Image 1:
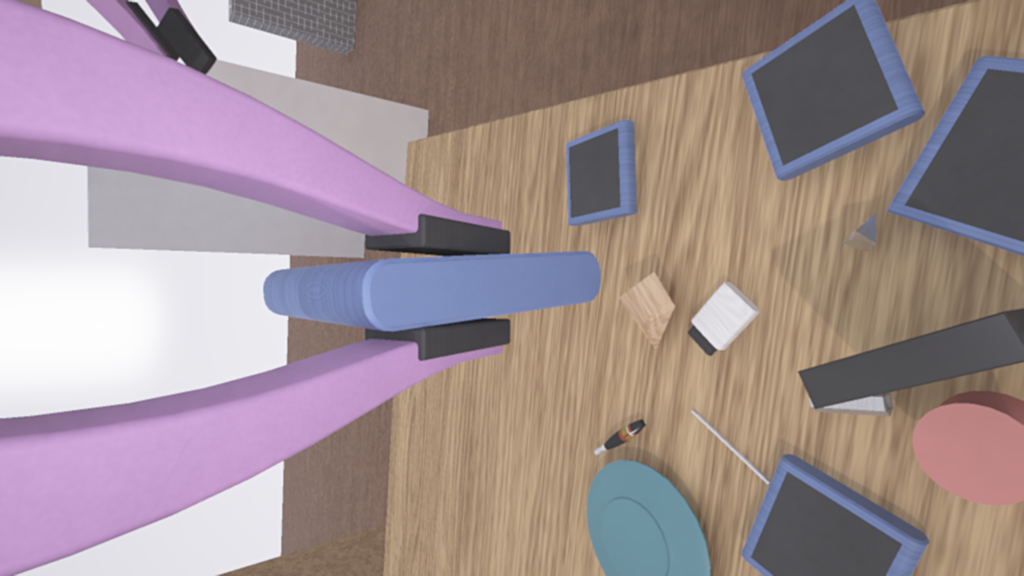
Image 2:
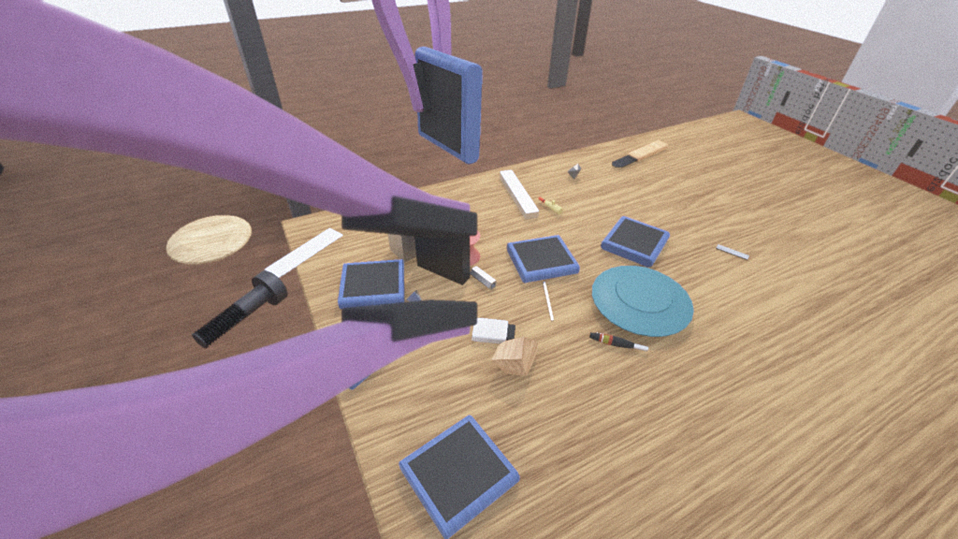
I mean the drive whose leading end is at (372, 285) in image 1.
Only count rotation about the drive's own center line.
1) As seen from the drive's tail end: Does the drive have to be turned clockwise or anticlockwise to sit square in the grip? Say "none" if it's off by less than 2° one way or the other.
clockwise
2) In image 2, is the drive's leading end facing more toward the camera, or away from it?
toward
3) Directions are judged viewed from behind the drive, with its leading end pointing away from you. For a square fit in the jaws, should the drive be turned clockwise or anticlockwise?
clockwise
